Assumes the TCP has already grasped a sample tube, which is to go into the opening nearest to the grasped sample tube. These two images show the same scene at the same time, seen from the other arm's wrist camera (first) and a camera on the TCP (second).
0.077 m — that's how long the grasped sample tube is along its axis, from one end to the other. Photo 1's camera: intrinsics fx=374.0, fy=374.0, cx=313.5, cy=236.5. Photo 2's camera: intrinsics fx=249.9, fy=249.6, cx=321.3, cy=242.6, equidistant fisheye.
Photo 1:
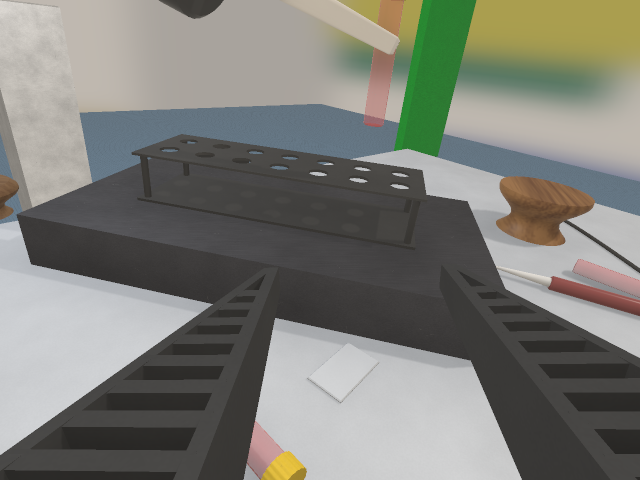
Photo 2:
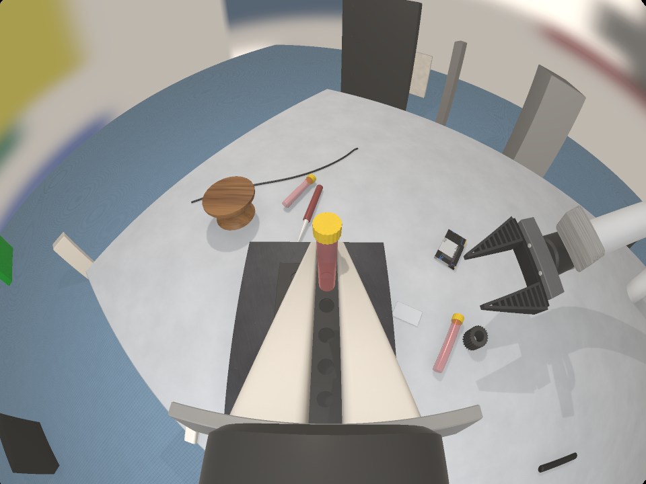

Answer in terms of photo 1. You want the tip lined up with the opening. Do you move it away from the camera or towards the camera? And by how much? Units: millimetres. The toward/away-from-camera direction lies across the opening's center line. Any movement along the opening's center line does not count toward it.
Away, 0.3 mm
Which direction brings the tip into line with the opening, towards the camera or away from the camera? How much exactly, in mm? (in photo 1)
Away, 0.3 mm
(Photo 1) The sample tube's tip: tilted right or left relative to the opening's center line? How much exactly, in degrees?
Right, 1°
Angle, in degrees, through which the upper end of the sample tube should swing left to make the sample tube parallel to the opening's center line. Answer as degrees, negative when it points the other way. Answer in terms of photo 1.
-1
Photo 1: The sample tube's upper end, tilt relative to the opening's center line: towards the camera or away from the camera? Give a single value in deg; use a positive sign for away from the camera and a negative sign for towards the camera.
0
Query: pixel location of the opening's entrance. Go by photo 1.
x=358, y=178
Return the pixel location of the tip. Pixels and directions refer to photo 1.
x=373, y=124
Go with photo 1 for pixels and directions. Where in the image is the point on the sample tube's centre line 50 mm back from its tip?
x=386, y=36
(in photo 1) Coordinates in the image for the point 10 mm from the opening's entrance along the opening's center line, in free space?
x=360, y=164
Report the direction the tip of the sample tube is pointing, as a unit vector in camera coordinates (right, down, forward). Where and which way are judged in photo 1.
[-0.08, 0.89, 0.45]
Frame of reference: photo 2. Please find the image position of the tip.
x=326, y=284
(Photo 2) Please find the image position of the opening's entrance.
x=326, y=305
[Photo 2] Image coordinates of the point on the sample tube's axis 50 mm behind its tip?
x=327, y=250
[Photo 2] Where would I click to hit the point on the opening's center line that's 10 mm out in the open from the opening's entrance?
x=326, y=301
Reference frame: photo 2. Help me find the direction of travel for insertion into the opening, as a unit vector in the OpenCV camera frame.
[0.01, 0.57, 0.82]
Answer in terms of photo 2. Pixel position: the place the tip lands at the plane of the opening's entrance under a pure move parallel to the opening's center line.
x=326, y=301
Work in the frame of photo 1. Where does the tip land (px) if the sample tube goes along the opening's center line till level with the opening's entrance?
x=364, y=179
